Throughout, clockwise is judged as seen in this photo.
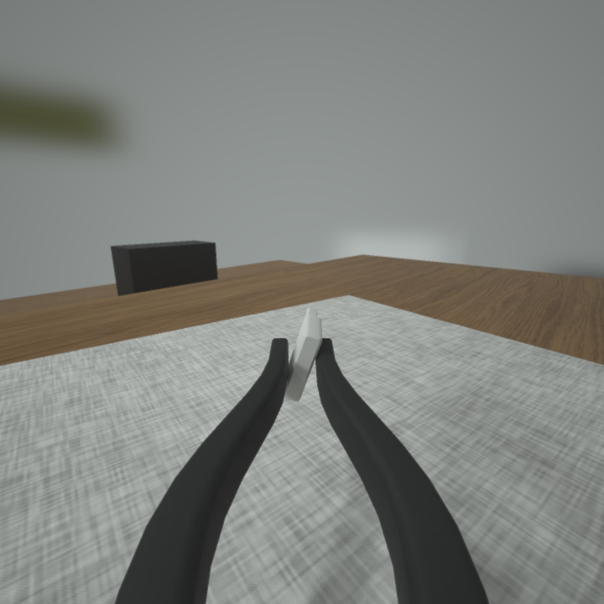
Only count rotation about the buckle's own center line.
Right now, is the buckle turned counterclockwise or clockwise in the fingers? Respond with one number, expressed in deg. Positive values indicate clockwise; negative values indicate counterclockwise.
18
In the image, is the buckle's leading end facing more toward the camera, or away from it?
away
